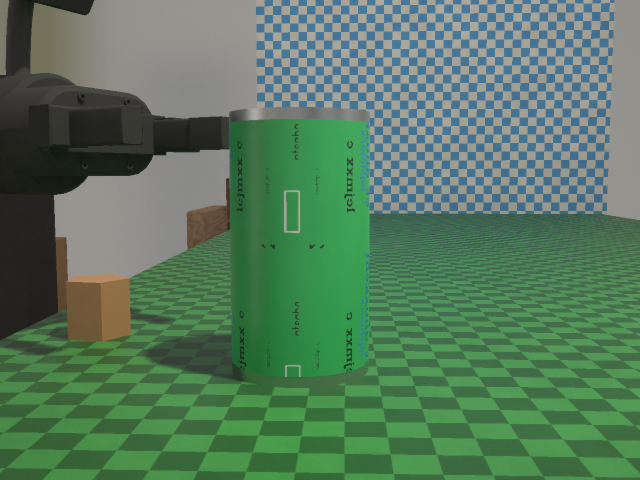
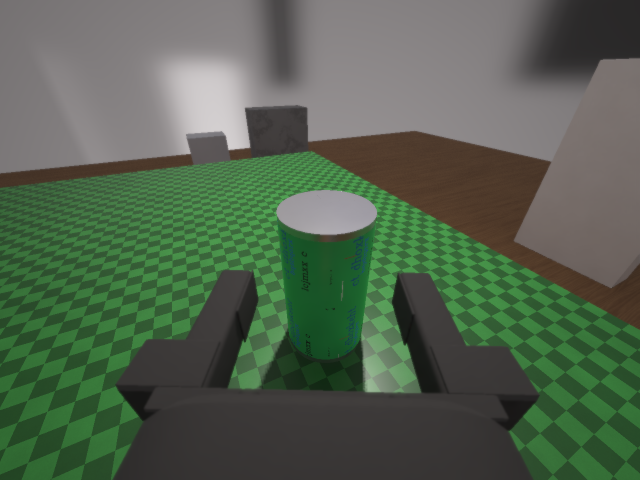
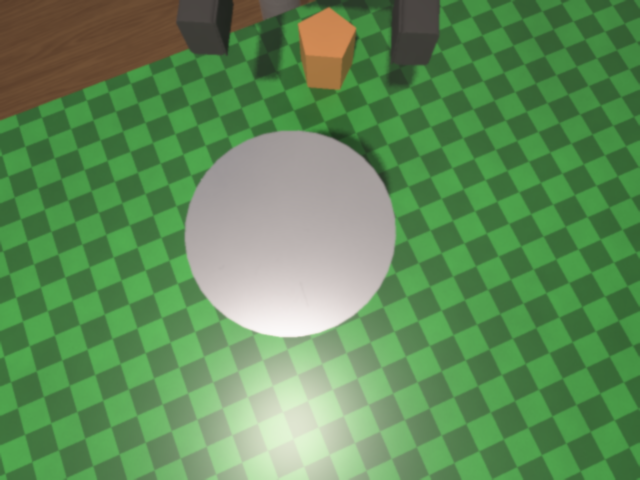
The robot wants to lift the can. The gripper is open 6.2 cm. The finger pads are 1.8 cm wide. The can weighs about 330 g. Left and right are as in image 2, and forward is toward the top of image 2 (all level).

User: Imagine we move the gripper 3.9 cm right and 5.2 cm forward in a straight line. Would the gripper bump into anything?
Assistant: Yes
